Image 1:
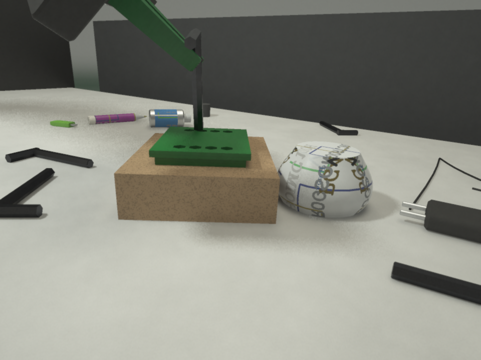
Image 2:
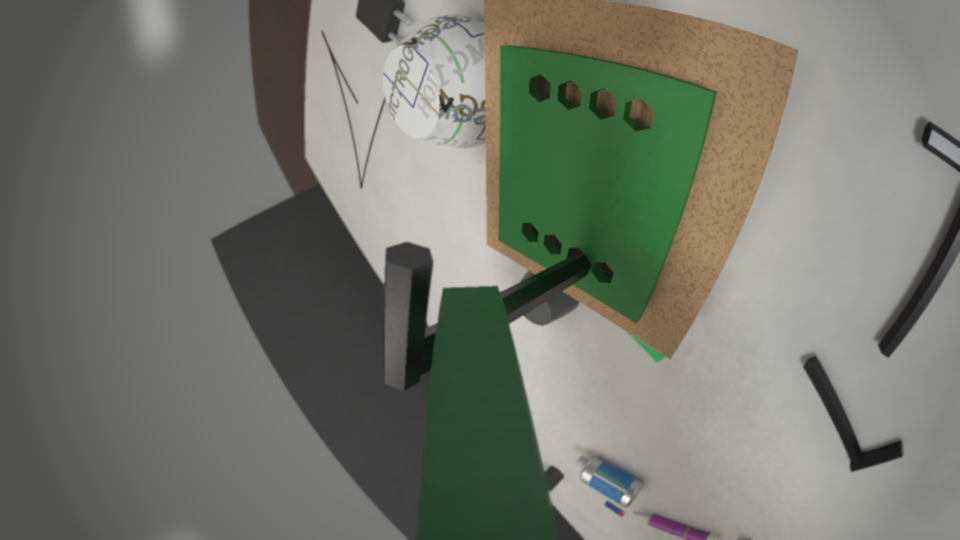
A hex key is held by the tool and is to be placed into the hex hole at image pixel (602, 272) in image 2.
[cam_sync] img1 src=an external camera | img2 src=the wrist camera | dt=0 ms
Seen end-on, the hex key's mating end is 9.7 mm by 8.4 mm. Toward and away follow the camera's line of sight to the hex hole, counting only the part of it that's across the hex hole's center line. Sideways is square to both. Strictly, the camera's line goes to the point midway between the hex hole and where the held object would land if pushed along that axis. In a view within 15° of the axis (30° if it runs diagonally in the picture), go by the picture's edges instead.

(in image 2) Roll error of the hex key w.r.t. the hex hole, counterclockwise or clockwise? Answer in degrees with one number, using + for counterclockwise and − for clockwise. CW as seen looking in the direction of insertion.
-2
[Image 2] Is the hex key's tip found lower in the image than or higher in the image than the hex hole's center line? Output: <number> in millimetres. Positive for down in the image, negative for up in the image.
-8
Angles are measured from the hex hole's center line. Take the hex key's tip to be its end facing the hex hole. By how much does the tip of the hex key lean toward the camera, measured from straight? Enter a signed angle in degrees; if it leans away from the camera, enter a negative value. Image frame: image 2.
-13°
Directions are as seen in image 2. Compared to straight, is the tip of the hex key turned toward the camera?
No
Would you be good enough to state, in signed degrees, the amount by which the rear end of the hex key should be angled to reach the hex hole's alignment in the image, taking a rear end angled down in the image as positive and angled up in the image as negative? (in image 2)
+5°
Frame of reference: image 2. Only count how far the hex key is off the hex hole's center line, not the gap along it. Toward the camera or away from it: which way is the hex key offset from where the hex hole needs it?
Away
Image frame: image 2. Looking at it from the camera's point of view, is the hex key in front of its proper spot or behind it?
behind
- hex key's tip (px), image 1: (198, 129)
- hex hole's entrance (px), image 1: (189, 130)
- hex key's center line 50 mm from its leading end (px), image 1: (196, 76)
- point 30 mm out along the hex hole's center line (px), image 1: (188, 97)
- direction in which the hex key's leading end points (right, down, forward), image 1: [-0.04, 0.83, 0.56]
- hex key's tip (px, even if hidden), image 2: (581, 264)
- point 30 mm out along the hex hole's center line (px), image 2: (556, 316)
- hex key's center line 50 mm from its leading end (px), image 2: (497, 311)
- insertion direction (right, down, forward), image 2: [0.72, -0.47, 0.51]
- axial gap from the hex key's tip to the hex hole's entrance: 1 mm
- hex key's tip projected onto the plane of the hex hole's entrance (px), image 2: (583, 262)
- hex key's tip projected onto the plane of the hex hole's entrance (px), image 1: (198, 130)
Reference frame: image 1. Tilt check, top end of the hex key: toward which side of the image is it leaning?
Left
